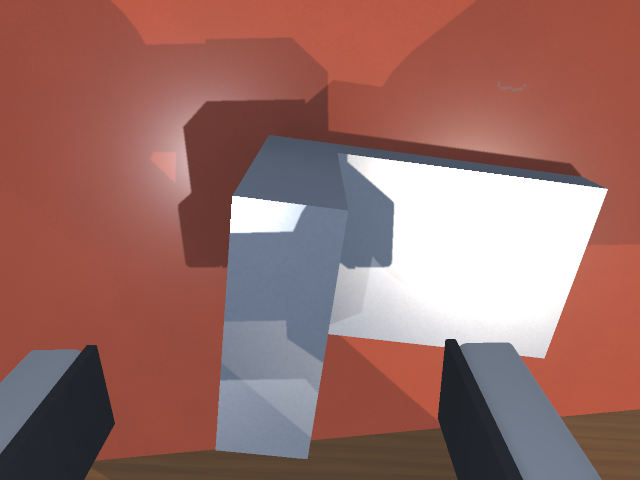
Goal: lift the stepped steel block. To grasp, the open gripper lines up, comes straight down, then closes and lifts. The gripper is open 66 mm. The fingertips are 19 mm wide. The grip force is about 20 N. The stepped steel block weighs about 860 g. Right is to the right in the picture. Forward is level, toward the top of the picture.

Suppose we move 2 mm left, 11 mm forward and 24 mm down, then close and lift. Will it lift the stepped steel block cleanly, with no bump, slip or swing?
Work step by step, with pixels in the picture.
Open fingertips: [133, 279] and [411, 275]
Their height above the table: 32 mm
Way in: clear.
The fingers overlap it by 28 mm from their tips.
Width at the pads: 20 mm
Once gripped, the pads press on it head-on.
Weight: about 860 g
Center of mass: [364, 264], 21 mm horizontally from the middle of where it's gripped
The pads can hold that.
Answer: Yes
